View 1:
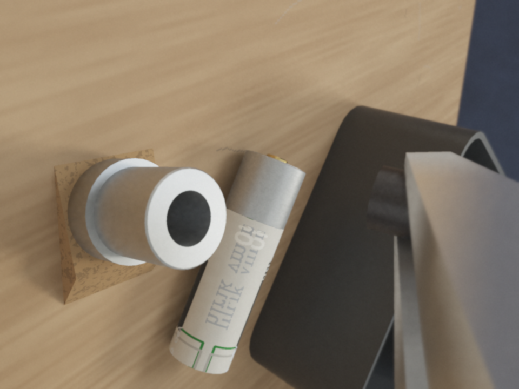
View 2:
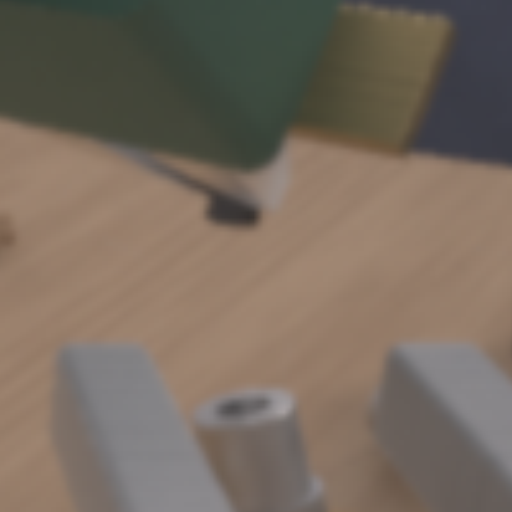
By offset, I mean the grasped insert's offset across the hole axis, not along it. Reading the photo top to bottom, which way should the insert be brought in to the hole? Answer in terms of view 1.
Toward the bottom

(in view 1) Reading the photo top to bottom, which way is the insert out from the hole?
Toward the top

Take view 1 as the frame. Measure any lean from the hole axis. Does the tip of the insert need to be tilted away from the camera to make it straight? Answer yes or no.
yes

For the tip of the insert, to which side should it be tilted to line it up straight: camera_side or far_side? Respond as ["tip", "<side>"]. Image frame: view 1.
["tip", "far_side"]

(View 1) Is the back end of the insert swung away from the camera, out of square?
Yes

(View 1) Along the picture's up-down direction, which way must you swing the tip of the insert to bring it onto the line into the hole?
Downward

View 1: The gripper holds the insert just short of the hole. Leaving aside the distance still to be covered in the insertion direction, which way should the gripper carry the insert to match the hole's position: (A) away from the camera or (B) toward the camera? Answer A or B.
B

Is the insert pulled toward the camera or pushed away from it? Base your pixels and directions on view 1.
pushed

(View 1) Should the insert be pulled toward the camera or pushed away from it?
pulled
